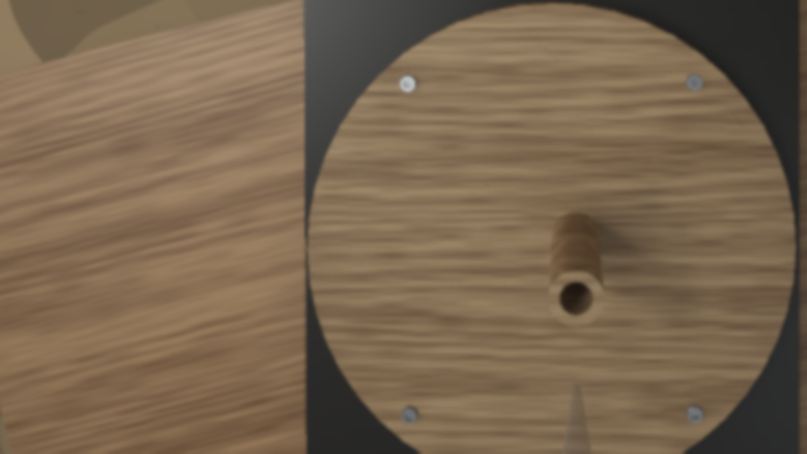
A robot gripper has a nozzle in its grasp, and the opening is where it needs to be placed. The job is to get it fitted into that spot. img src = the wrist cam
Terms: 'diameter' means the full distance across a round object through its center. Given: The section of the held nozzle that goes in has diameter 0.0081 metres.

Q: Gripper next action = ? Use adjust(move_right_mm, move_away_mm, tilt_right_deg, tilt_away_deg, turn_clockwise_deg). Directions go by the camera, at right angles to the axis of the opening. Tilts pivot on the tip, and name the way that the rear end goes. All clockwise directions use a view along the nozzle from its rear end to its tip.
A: adjust(0.0, 0.0, 0, 0, 0)
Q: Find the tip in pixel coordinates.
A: (576, 387)
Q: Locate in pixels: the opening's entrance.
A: (576, 298)
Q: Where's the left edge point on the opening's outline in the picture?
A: (559, 298)
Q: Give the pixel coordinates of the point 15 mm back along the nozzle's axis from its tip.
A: (577, 434)
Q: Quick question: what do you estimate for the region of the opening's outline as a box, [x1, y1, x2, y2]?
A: [559, 281, 592, 315]
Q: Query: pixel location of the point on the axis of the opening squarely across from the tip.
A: (576, 387)
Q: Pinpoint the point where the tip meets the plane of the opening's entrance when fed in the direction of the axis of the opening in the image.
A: (576, 298)
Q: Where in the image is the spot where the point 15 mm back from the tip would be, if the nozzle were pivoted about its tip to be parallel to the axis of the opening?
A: (577, 434)
